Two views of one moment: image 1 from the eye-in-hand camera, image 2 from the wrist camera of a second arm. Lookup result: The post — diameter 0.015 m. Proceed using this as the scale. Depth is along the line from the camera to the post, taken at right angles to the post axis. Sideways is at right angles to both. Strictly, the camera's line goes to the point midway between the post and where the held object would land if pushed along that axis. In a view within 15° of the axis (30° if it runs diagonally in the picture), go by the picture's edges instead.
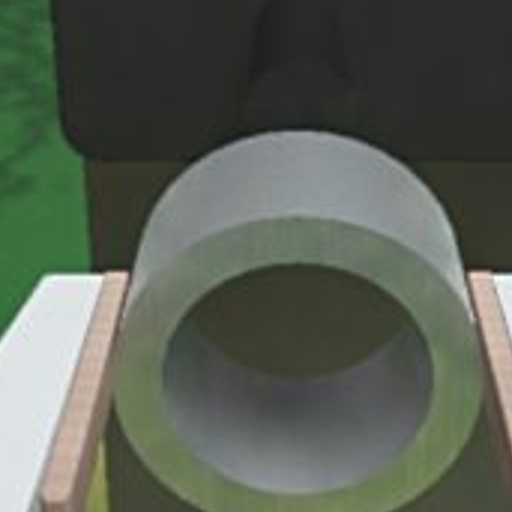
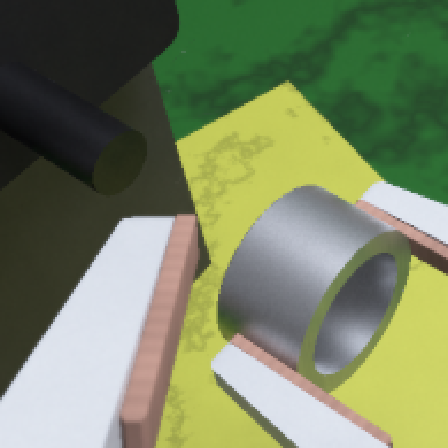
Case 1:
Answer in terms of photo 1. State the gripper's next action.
It's lined up and straight, so push it straight on.
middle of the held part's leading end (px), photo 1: x=298, y=278
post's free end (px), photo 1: x=299, y=112
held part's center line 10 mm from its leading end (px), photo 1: x=298, y=328
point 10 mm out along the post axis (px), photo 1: x=299, y=141
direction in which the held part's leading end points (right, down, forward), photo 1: [0.00, -0.38, 0.93]
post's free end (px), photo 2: x=120, y=163
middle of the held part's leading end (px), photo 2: x=276, y=264
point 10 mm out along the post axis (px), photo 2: x=154, y=184
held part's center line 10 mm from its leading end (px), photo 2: x=317, y=289
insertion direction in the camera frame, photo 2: [-0.79, -0.39, 0.48]
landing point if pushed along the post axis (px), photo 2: x=122, y=169
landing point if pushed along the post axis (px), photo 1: x=298, y=125

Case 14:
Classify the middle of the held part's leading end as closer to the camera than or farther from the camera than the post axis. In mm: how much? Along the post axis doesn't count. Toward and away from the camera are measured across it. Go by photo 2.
1.7 mm farther
